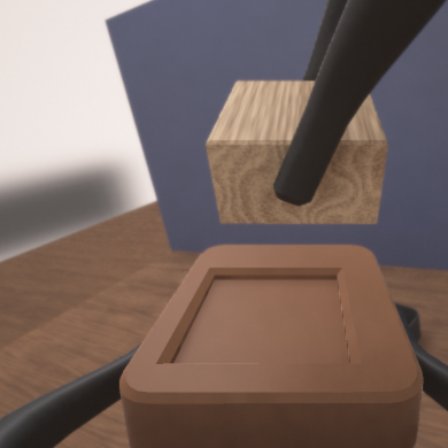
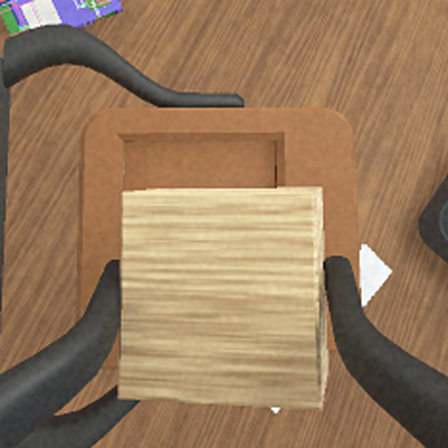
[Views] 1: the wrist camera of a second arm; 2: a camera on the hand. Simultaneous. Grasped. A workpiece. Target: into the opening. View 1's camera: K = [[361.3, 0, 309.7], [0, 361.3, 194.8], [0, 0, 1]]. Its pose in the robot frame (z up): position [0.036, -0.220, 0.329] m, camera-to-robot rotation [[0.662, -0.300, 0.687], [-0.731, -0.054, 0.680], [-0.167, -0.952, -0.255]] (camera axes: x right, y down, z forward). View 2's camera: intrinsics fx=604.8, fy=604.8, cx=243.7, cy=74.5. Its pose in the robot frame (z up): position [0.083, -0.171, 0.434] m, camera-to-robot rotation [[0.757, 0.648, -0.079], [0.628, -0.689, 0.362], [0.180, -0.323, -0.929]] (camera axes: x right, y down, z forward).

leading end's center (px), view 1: (300, 181)
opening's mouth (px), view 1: (269, 305)
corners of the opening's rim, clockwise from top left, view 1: (214, 270), (337, 270), (351, 357), (168, 357)
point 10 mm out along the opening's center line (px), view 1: (268, 272)
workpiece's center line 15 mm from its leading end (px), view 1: (299, 128)
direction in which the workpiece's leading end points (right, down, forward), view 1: [0.00, 0.81, 0.59]
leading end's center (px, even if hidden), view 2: (239, 275)
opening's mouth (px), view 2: (202, 219)
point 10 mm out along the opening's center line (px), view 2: (206, 222)
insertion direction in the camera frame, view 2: [-0.17, 0.16, 0.97]
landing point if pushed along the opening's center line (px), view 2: (217, 253)
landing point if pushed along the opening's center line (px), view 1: (300, 297)
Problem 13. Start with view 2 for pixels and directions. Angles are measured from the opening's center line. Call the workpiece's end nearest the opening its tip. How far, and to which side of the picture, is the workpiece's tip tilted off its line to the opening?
20° to the right
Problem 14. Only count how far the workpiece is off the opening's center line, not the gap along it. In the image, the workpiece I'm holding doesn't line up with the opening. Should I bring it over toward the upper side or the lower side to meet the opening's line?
upper
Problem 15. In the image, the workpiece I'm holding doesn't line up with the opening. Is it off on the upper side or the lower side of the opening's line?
lower
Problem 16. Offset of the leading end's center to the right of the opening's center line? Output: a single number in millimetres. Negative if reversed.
4.0
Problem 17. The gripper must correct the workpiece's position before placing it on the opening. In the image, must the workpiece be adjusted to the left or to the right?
To the left
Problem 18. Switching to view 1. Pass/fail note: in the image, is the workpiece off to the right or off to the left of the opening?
Off to the right
